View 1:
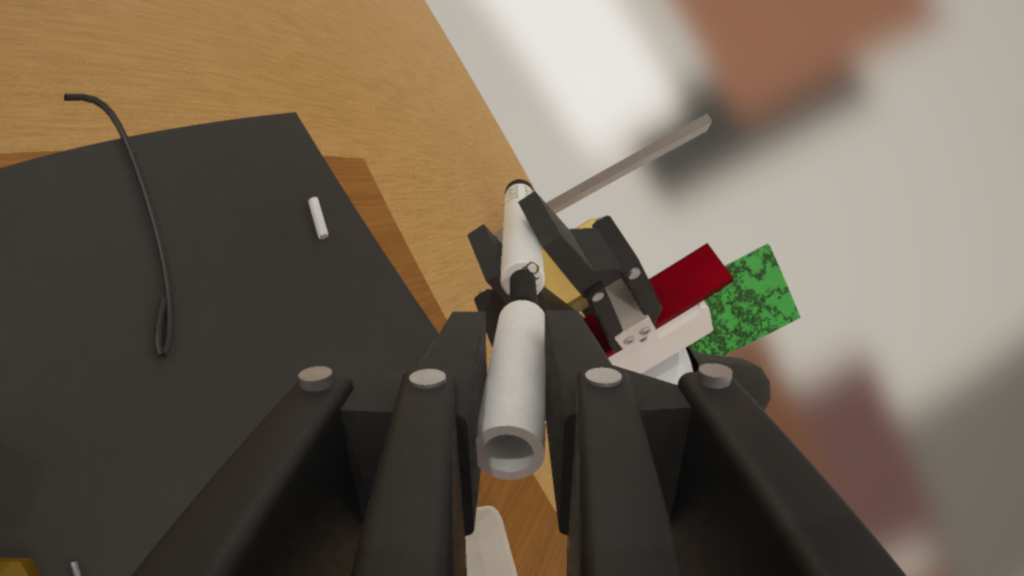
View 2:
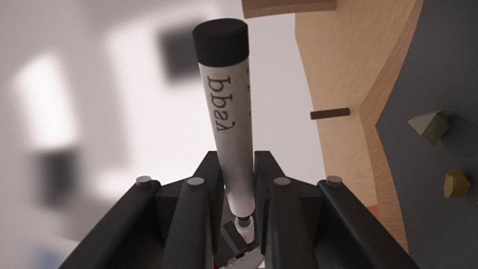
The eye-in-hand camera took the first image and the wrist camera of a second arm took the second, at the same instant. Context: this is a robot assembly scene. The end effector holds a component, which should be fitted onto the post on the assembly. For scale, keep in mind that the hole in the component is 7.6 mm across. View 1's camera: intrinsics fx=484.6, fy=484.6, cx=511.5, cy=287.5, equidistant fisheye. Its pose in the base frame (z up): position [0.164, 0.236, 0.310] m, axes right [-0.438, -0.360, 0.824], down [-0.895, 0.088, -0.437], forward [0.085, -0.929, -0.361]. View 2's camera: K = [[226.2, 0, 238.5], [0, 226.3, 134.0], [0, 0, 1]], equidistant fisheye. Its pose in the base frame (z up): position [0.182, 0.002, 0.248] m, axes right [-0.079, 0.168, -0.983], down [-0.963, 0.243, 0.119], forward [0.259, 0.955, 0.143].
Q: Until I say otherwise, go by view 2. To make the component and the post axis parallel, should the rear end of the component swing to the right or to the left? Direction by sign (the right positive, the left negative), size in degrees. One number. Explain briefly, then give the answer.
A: Leading end at [244, 221]
30 mm back along its center line: [246, 232]
If it were straight, that would be at [246, 237]
The difference has a component of 0.6 px to the right
At about 1.43 px/mm, that's 0.6 / 1.43 = 0.4 mm
Its rear end leans asin(0.4 / 30) = 1° that way, so its leading end points to the left
Final answer: -1
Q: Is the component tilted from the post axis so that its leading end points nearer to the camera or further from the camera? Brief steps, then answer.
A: Leading end at [244, 221]
30 mm back along its center line: [246, 232]
If it were straight, that would be at [246, 237]
The difference has a component of 4.3 px further from the camera
At about 1.31 px/mm, that's 4.3 / 1.31 = 3.3 mm
Its rear end leans asin(3.3 / 30) = 6° that way, so its leading end points nearer to the camera
Final answer: Nearer
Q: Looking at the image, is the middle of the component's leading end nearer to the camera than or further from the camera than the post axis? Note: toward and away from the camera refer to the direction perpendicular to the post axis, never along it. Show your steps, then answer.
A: Leading end at [244, 221], post at [243, 217]
Gap along the axis ≈ 9.6 mm
Pushed straight on, it lands at [243, 215]
Its miss has a component of 2.0 px further from the camera
Scale that way ≈ 1.65 px/mm
Offset = 2.0 / 1.65 = 1.2 mm
Final answer: Further
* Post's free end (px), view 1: [523, 305]
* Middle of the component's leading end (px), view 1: [522, 321]
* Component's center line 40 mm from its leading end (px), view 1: [510, 433]
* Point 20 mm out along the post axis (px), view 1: [525, 352]
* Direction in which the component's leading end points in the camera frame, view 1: [0.07, -0.38, 0.92]
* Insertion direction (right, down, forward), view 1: [0.00, -0.46, 0.89]
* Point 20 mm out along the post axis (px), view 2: [245, 229]
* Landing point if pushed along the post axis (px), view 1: [521, 301]
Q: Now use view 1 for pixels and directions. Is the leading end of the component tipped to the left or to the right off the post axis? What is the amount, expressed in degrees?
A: Right, 3 degrees
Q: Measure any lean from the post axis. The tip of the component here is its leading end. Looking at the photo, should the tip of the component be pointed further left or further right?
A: It should be pointed further left.
